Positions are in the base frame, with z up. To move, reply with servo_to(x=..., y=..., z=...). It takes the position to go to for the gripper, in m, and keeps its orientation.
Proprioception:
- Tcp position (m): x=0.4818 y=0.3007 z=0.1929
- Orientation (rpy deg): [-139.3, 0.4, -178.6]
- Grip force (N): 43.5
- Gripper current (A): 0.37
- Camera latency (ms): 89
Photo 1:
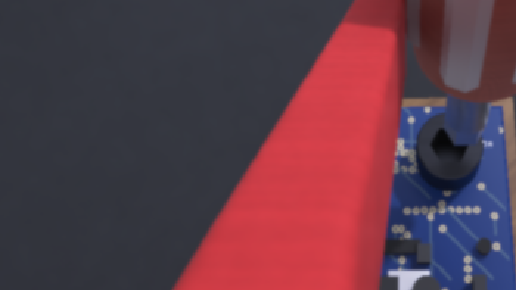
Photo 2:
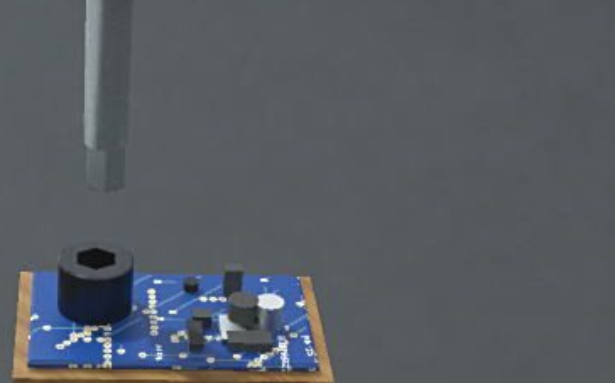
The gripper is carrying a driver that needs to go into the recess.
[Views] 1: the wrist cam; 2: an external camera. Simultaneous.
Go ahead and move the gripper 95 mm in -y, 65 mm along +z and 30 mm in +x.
servo_to(x=0.5118, y=0.2057, z=0.2579)
